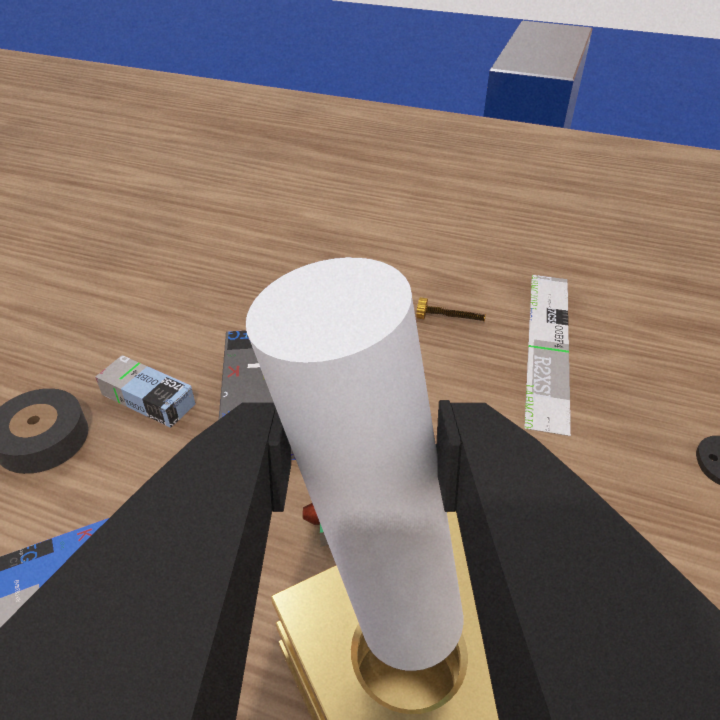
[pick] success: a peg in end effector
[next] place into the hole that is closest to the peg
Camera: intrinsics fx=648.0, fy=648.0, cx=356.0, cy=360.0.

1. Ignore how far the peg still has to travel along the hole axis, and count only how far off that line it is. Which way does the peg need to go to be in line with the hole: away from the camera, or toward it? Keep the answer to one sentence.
It needs to go away from the camera.
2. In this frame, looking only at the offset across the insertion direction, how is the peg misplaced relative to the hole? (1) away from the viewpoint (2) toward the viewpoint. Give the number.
2
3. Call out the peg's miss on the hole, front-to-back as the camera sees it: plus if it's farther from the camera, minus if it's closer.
-2 mm
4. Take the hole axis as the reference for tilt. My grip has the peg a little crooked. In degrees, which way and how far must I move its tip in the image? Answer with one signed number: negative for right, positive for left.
11°
